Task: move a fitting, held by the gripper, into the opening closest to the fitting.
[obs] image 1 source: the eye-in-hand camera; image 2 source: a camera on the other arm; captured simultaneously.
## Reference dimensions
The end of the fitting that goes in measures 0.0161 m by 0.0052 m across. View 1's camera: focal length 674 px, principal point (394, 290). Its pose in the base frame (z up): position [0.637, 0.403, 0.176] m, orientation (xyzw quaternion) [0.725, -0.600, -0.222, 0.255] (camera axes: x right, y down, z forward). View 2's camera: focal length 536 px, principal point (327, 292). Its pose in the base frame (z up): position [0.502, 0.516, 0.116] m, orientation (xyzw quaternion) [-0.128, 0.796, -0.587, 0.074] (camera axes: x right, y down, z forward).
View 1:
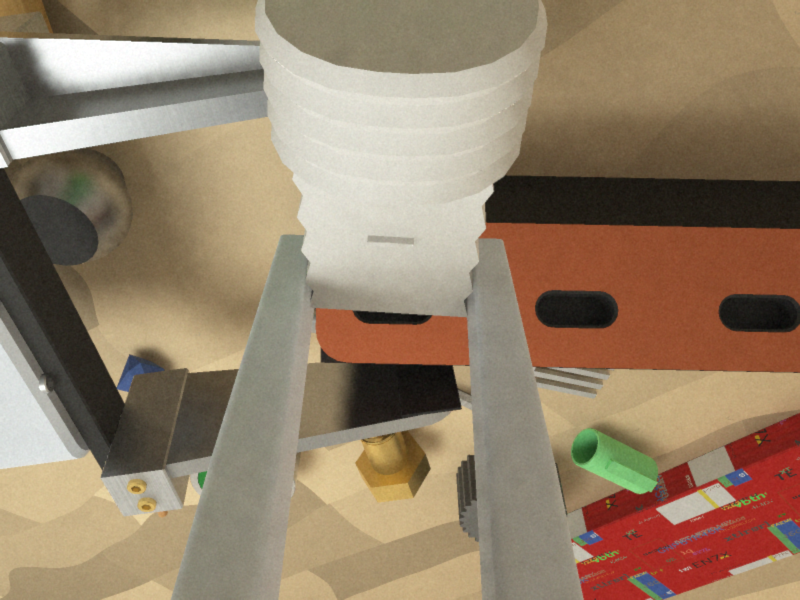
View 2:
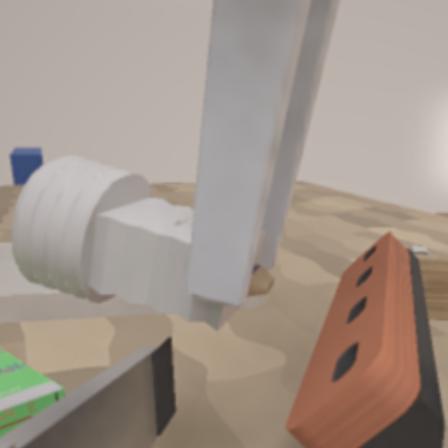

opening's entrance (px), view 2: (345, 361)
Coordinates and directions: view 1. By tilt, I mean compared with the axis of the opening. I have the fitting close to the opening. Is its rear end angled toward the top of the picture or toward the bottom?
Top
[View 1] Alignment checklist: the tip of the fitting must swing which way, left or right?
right
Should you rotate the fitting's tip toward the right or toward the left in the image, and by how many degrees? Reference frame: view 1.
Toward the right, 2°
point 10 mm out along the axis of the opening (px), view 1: (393, 301)
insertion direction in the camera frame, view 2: [0.69, 0.72, 0.13]
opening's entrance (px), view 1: (393, 305)
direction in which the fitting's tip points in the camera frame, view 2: [0.95, 0.30, -0.05]
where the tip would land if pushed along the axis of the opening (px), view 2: (345, 362)
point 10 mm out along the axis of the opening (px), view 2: (320, 335)
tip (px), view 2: (270, 286)
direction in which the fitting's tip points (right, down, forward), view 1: [-0.03, 0.60, 0.80]
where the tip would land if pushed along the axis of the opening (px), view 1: (391, 304)
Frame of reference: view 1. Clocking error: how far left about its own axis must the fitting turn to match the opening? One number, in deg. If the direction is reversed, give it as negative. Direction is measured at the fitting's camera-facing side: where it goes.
-2
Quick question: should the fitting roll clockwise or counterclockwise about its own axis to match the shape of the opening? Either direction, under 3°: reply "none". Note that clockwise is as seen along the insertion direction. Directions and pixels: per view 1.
none
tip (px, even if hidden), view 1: (390, 292)
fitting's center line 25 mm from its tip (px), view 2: (181, 258)
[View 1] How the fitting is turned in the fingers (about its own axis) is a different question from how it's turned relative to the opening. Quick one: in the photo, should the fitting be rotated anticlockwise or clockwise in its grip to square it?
It should be rotated anticlockwise in its grip.
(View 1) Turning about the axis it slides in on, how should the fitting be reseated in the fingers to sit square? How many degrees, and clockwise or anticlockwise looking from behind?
2 degrees anticlockwise
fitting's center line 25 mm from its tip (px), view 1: (393, 201)
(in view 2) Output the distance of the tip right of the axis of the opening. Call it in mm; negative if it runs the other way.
-0.3
